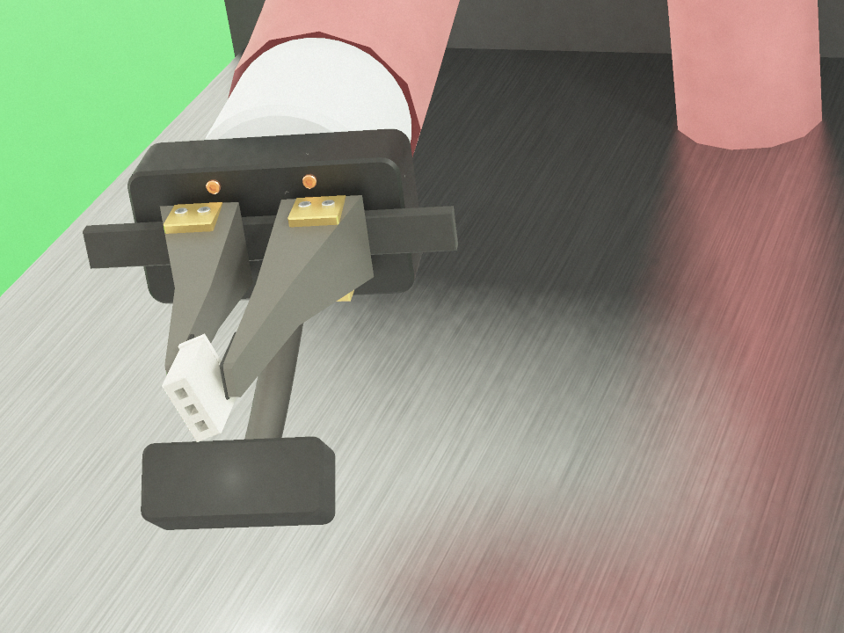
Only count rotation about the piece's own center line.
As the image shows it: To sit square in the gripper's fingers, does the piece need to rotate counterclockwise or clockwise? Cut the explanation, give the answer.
Clockwise
